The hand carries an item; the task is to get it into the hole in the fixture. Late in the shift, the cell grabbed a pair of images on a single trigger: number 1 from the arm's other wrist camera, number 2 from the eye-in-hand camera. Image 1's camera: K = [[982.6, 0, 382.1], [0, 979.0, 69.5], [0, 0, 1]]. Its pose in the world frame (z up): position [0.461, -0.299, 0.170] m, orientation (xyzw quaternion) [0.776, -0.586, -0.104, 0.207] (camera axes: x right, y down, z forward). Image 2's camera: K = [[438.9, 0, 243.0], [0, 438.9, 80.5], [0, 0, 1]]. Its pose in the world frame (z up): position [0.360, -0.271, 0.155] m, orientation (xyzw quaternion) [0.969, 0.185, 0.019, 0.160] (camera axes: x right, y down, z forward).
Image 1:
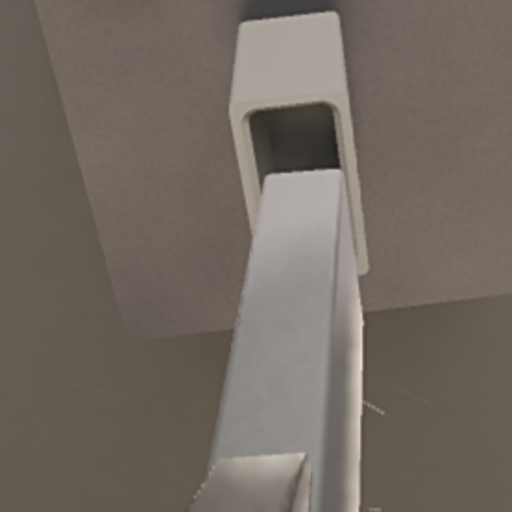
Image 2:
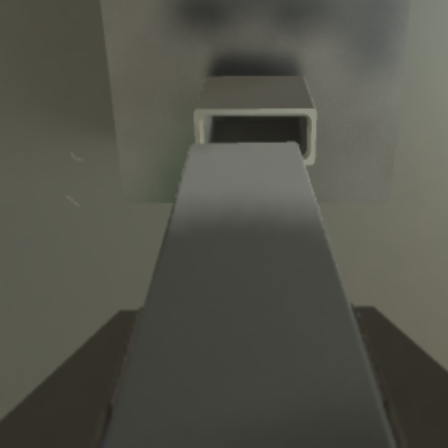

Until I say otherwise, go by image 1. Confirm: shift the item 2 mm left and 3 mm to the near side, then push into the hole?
Not yet. Swing the item's back end 4.4 degrees right, pivoting on its tip. Then make that move, and push it straight in.
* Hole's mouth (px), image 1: [302, 193]
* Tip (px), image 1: [315, 253]
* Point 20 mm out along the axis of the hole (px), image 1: [303, 274]
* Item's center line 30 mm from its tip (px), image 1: [300, 405]
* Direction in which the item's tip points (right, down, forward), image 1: [0.00, -0.42, 0.91]
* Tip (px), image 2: [244, 163]
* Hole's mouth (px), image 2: [255, 137]
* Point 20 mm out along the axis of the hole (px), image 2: [255, 174]
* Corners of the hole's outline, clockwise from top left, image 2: [202, 117], [308, 116], [306, 157], [204, 157]
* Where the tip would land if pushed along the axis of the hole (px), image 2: [245, 142]
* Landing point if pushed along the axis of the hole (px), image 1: [313, 207]
